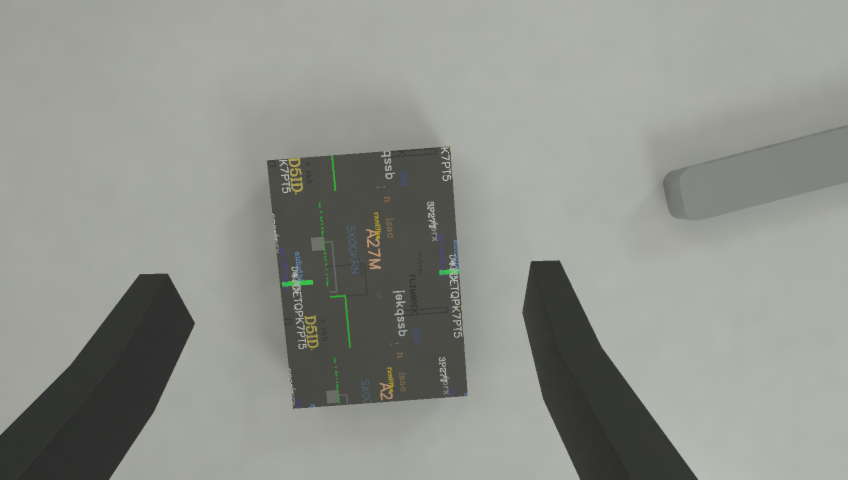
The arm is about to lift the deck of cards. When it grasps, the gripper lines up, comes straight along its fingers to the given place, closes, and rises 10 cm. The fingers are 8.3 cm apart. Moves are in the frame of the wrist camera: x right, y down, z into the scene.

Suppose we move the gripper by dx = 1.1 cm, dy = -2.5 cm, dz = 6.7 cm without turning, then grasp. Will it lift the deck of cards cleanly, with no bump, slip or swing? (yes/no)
no

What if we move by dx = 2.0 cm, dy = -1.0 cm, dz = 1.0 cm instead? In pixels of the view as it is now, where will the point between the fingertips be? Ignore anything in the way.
[437, 250]

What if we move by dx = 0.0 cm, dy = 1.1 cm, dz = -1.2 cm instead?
[344, 354]
